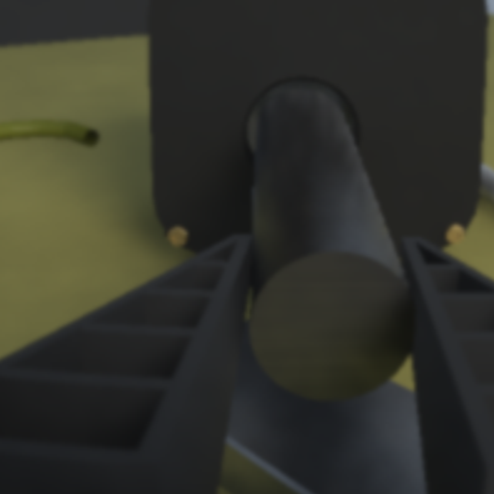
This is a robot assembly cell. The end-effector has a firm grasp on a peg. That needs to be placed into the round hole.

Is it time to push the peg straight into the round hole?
Yes. It's lined up and straight, so push it straight in.
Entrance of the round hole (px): [301, 134]
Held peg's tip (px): [301, 133]
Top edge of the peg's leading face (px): [301, 88]
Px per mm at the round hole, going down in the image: 4.4
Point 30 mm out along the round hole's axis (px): [307, 173]
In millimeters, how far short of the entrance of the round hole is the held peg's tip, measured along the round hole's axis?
Can't tell exactly from nearly end-on: probably 0 to 17 mm. A look from the side would help.
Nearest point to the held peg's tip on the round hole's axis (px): [301, 135]
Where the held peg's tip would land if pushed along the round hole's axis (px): [301, 133]
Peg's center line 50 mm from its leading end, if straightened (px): [312, 206]
